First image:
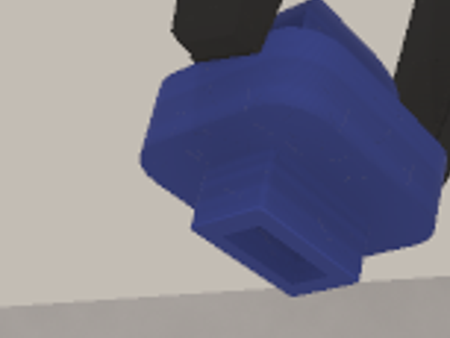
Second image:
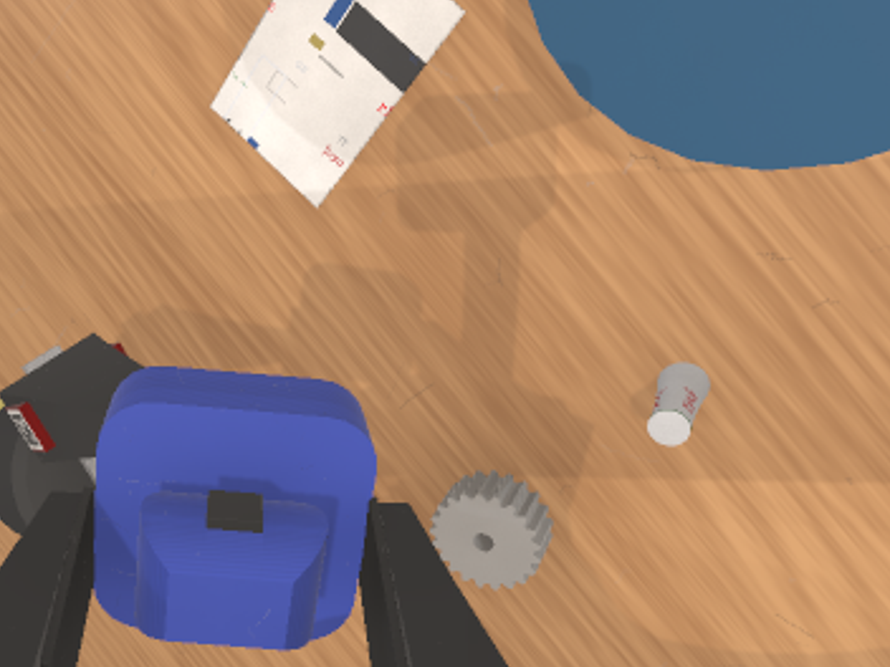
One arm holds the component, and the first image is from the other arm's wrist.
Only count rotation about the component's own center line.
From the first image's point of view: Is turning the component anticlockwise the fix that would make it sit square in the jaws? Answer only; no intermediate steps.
no
